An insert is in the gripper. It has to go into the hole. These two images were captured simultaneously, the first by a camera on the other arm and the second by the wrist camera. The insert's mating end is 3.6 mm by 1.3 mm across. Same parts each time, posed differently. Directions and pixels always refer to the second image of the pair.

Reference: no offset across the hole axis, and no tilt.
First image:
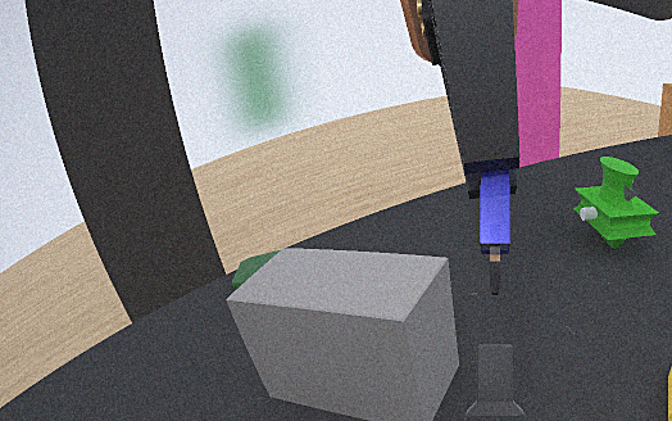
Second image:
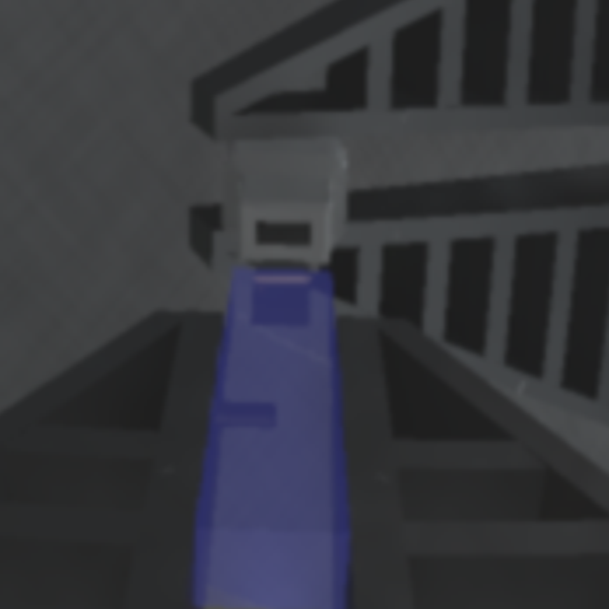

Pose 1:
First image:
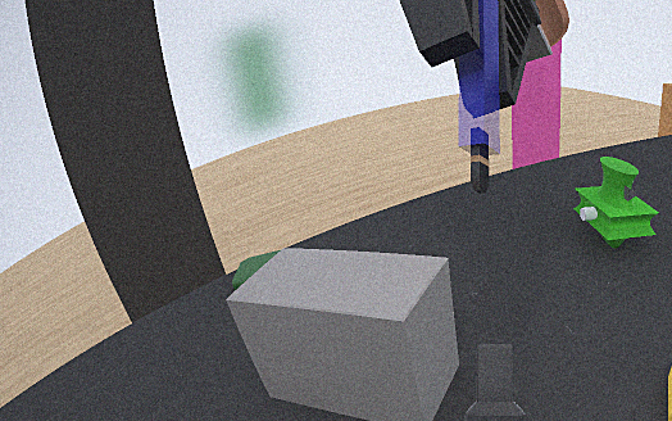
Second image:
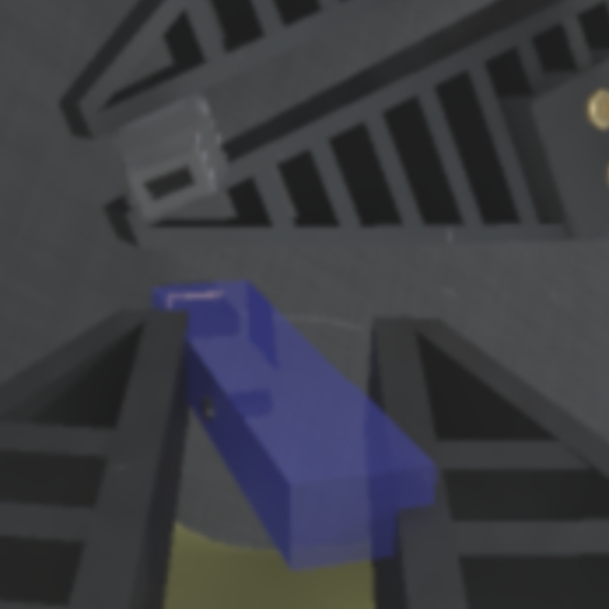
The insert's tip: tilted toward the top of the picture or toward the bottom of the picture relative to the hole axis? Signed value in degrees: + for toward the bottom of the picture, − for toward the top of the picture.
3

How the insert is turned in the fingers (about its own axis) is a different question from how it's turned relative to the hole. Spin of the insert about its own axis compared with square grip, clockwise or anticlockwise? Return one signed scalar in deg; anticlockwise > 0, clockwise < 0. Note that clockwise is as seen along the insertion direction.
3

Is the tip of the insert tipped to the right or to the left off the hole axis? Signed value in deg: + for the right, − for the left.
-10

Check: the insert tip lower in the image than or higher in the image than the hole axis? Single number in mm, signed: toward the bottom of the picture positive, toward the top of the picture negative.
2.1

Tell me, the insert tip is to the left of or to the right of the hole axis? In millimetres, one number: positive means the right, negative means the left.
0.3

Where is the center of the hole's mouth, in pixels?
(169, 183)

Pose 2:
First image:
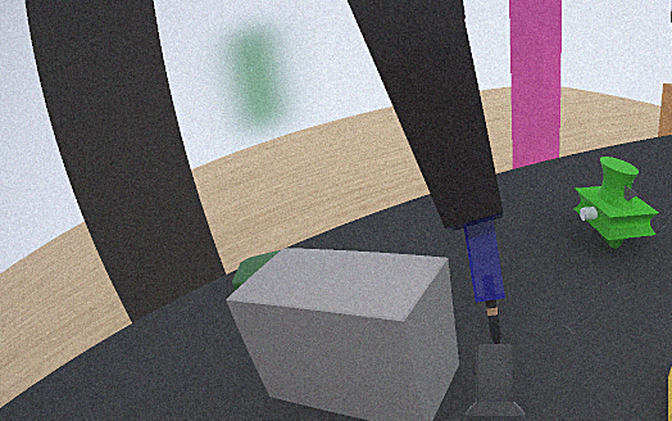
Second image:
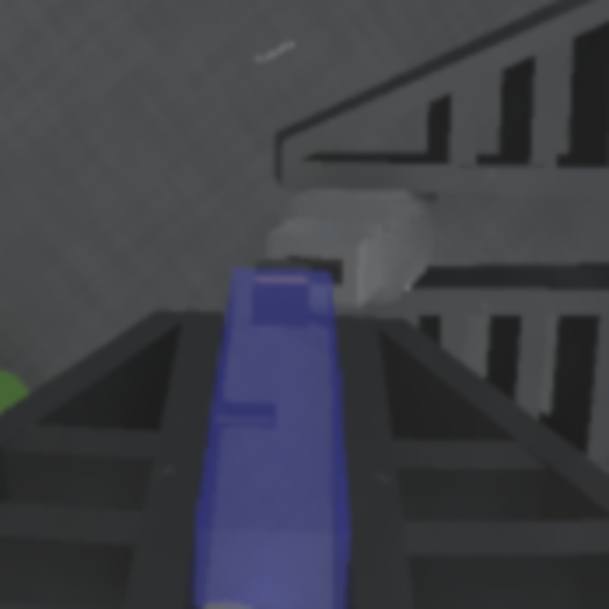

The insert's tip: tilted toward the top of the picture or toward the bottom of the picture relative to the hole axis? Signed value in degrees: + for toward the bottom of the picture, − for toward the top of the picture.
-9

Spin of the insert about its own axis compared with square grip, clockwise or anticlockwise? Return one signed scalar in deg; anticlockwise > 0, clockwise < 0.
0

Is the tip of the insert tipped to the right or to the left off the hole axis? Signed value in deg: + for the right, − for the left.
-15

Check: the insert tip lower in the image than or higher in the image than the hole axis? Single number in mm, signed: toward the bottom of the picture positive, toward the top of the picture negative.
-0.4

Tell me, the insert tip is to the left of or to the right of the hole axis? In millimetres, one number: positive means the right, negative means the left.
-2.1

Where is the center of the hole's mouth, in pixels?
(313, 270)

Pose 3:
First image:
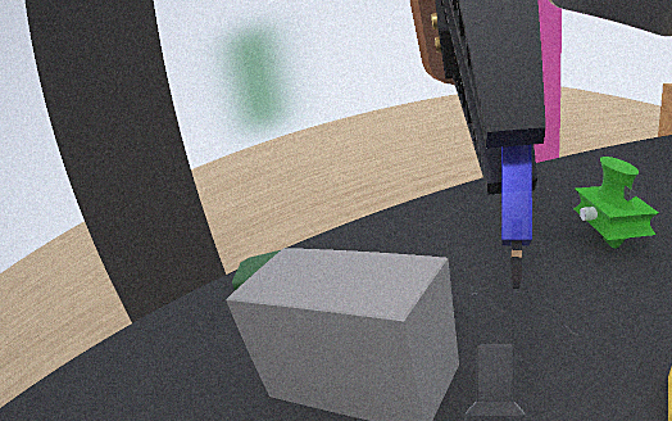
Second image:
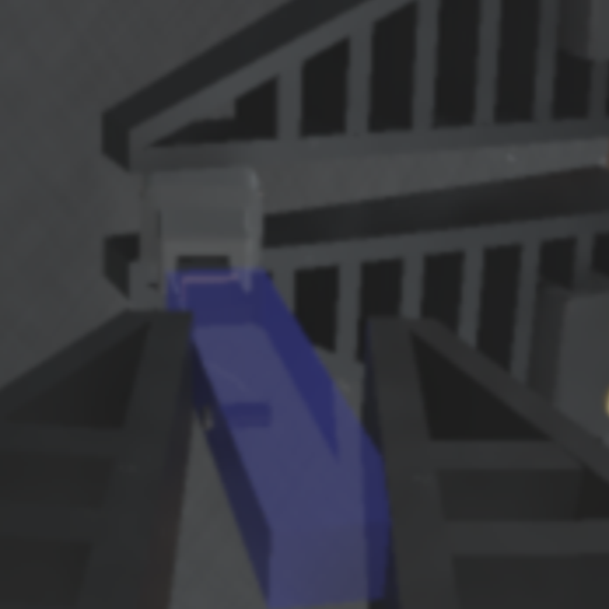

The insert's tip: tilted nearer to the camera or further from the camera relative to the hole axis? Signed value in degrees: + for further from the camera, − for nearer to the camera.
-1

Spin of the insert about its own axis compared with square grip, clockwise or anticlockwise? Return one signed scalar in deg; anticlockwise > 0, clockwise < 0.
0

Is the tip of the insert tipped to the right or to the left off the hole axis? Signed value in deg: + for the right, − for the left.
-7

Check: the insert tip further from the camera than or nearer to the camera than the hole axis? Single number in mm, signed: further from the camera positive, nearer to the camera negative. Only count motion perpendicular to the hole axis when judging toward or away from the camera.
-3.0

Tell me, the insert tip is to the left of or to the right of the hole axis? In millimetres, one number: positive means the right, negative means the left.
-0.4

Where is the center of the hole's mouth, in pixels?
(204, 267)

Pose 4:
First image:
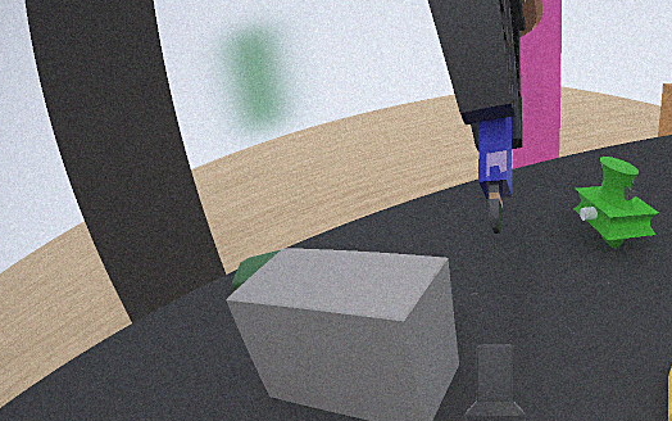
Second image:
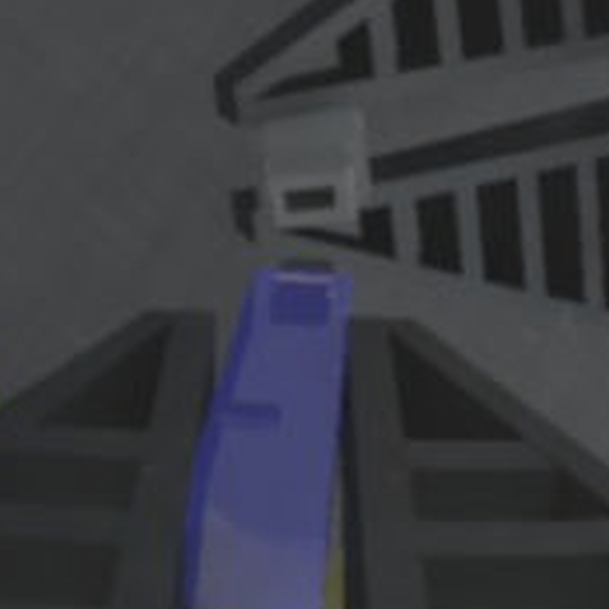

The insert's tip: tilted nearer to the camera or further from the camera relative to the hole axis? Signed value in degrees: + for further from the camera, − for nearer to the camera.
0

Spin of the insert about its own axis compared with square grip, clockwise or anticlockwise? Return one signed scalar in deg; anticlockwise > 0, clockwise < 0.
0

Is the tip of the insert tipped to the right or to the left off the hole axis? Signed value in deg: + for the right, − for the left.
3

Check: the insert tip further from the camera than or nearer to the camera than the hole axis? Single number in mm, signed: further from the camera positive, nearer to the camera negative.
-0.1

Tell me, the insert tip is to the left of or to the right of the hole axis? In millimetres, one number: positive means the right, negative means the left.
0.0

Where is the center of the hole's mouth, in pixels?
(310, 199)
